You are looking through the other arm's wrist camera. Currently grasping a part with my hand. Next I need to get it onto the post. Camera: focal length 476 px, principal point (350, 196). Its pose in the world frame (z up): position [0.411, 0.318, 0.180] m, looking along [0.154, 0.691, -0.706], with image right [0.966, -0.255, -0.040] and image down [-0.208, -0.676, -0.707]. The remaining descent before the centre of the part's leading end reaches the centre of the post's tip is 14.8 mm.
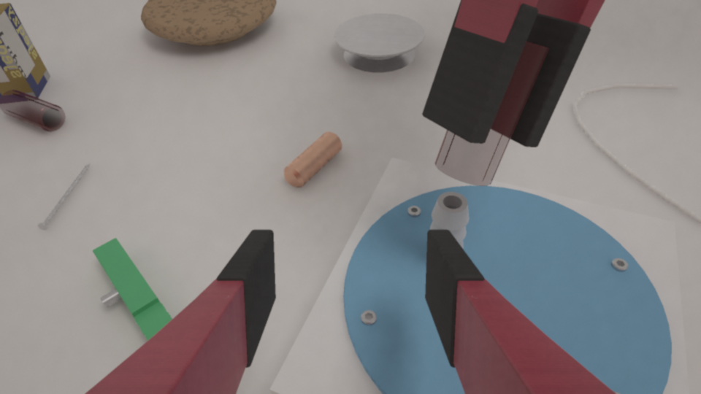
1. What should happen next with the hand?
Tilt the part's top 11 degrees left and 25 degrees to the near side, pivoting on its leading end. Shift the part 1.6 mm left and 2.0 mm to the far side. Then push it straight on.
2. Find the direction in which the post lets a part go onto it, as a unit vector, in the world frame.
[0.00, 0.00, -1.00]
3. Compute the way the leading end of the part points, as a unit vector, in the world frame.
[-0.38, -0.25, -0.89]
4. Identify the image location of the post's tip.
(452, 202)
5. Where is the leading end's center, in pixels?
(462, 173)
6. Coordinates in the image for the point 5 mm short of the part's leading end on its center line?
(468, 157)
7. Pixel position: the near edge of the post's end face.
(450, 212)
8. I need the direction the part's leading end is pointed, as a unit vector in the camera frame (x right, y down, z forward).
[-0.26, 0.88, 0.40]
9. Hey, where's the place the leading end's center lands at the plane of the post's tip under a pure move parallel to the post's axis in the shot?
(456, 207)
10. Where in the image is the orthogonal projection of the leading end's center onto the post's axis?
(458, 167)
